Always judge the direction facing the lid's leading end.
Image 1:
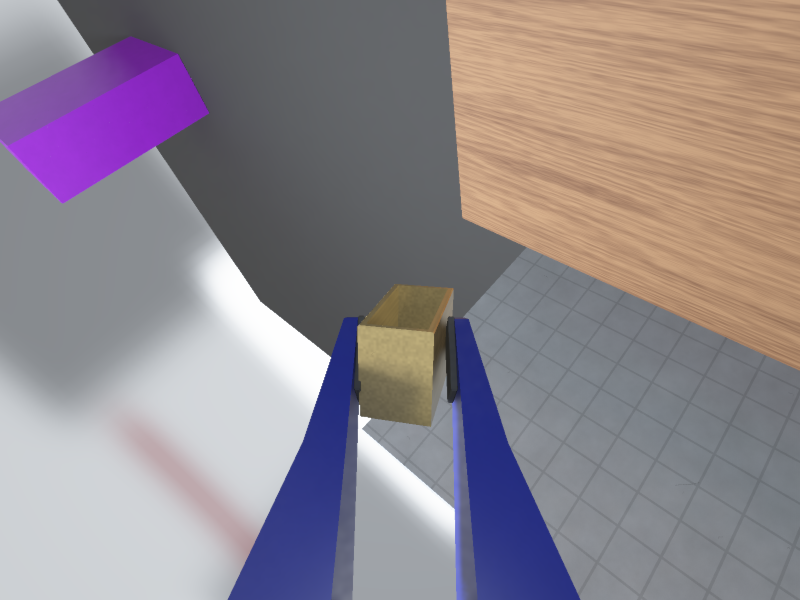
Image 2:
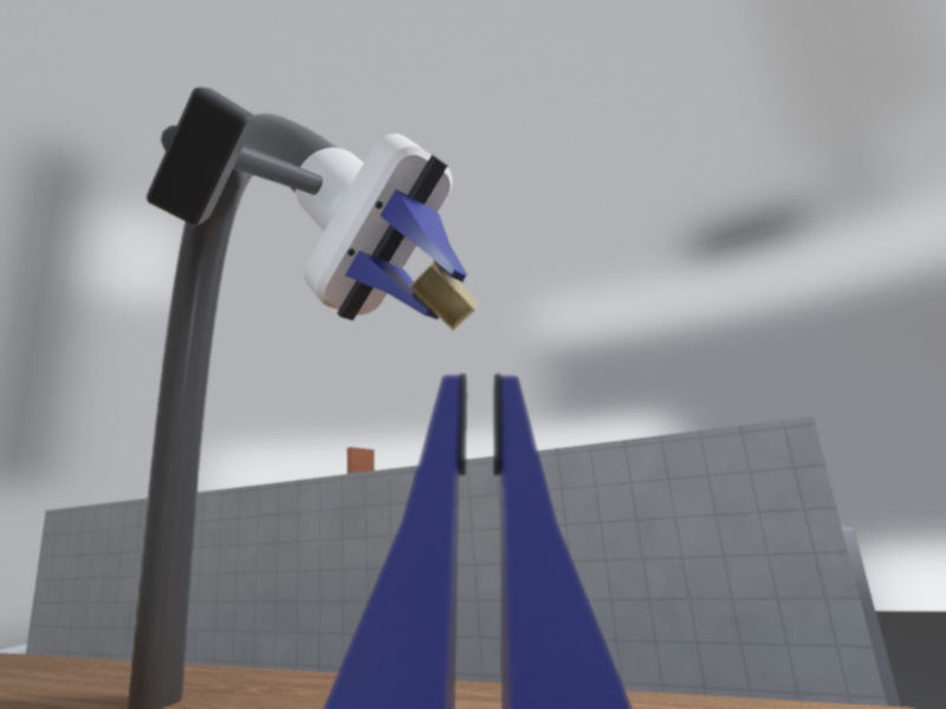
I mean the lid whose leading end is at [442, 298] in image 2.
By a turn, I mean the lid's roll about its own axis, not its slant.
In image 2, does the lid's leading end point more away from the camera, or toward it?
toward

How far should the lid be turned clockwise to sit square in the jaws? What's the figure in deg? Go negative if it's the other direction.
-12.6

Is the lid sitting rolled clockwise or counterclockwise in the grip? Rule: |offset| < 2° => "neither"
clockwise
